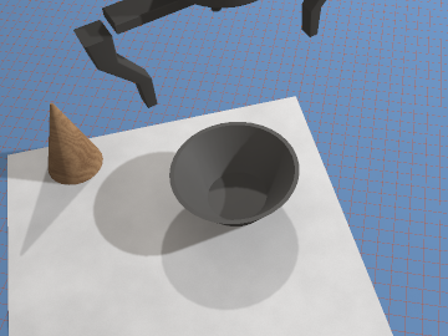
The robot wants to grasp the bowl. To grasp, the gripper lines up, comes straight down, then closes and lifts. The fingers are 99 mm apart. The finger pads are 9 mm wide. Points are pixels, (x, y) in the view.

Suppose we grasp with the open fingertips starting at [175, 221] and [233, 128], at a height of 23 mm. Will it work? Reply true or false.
true
